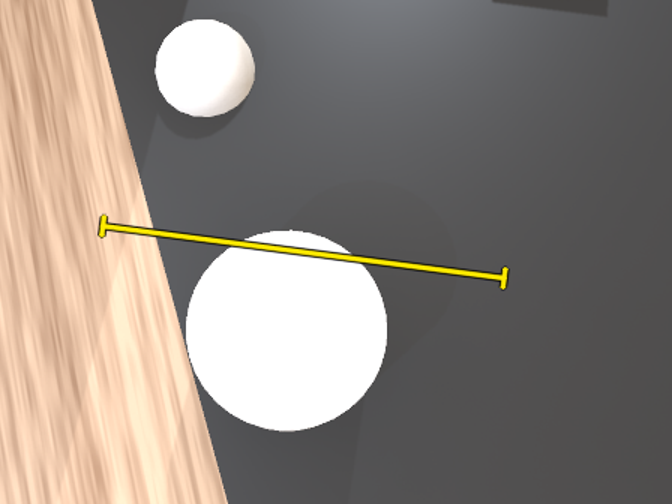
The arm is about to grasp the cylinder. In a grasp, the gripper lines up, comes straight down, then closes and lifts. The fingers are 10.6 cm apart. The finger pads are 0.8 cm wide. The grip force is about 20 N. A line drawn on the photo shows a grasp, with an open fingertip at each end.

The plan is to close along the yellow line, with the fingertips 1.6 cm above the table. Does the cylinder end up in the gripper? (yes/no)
no
